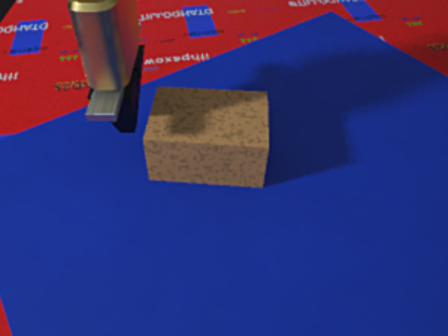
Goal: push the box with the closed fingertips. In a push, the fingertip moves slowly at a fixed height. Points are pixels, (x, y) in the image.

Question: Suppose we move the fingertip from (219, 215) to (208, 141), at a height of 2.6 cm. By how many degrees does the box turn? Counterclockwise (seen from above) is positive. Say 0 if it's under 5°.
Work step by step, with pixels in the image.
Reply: In the image, it goes mostly up.
The center of mass is at (208, 135). Projected to the push's height, it's at (208, 130).
The push's line passes through the center of mass.
Pushing up, through the center of mass, slides it with almost no turn.
Answer: 0
